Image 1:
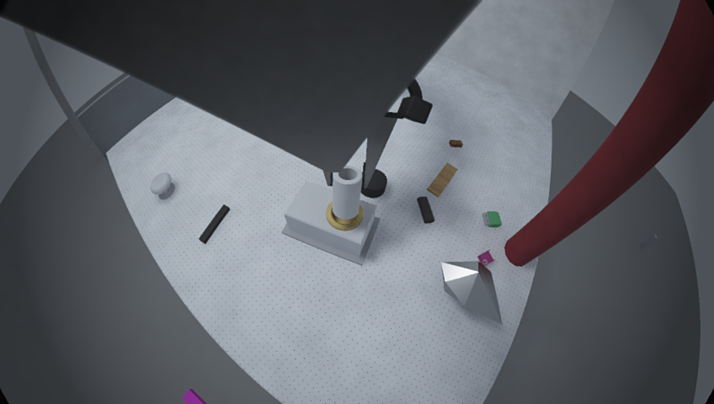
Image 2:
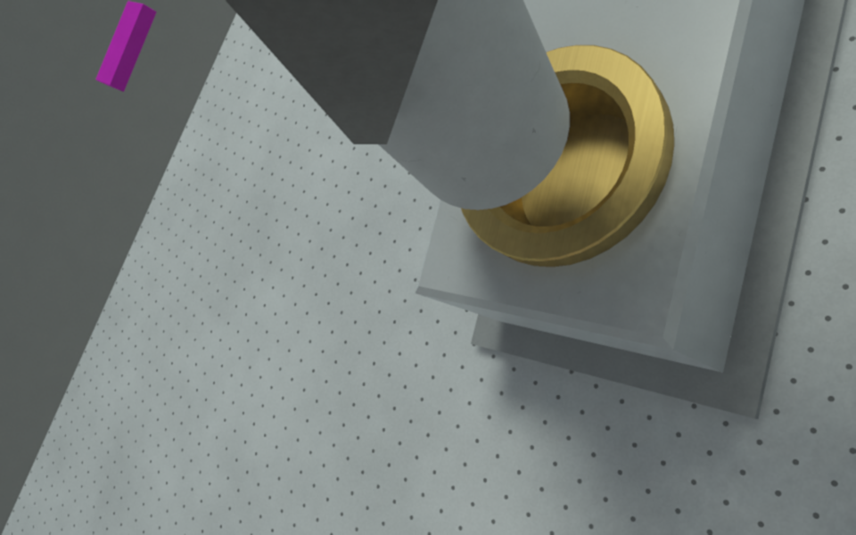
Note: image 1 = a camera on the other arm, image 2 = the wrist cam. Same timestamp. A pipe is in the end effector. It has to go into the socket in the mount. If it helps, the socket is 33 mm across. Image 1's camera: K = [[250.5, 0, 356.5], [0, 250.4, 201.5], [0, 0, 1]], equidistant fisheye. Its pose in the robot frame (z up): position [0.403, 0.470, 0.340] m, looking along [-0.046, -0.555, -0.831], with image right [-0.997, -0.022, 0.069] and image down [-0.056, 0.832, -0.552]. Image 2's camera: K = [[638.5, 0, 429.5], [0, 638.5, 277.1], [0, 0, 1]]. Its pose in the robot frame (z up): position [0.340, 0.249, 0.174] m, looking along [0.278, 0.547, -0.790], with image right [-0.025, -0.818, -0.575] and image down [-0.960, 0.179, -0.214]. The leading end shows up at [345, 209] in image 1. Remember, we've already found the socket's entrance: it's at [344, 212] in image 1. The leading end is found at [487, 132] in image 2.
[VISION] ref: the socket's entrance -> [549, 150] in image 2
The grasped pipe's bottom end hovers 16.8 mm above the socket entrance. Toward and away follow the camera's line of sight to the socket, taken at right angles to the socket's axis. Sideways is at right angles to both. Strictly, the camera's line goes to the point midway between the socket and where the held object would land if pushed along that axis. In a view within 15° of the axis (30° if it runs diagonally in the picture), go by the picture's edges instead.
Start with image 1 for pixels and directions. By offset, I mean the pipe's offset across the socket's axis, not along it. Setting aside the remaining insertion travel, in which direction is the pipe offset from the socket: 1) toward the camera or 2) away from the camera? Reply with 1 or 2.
1
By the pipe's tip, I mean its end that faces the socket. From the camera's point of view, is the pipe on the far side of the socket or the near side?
The near side
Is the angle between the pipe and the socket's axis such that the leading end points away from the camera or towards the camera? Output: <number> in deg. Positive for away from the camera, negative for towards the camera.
-11
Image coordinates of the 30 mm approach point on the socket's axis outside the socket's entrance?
[345, 199]
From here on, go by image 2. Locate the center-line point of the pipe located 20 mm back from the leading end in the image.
[449, 80]
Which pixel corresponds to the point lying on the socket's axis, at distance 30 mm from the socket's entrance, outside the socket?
[478, 88]
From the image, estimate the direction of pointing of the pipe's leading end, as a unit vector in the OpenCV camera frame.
[0.40, 0.25, 0.88]
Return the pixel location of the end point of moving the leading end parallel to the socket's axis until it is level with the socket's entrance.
[525, 162]
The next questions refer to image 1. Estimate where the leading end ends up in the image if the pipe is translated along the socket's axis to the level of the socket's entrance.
[345, 216]
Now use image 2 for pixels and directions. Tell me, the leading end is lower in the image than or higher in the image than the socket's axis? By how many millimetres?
5.1 mm lower
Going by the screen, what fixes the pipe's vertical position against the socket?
Bring it higher
